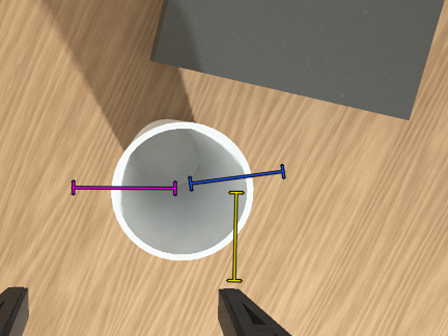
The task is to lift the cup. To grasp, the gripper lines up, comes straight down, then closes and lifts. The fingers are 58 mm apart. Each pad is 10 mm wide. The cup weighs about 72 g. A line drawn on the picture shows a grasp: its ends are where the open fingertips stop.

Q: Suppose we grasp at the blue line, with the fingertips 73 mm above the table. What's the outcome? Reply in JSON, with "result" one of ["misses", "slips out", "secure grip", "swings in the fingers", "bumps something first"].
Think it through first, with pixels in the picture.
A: Open fingertips: (190, 183) and (283, 171)
Way in: clear.
The fingers overlap it by 22 mm from their tips.
Width at the pads: 6 mm
Once gripped, the pads press on it about 5° from head-on.
Weight: about 72 g
Center of mass: (173, 169), 38 mm horizontally from the middle of where it's gripped
The pads can hold that.
Answer: {"result": "secure grip"}
